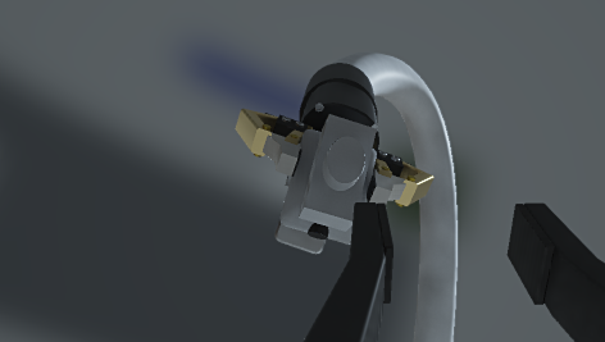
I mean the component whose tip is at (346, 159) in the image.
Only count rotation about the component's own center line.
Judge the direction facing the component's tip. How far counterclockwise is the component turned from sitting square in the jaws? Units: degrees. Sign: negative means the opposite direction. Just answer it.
3

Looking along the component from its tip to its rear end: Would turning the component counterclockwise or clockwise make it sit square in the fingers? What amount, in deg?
3° clockwise
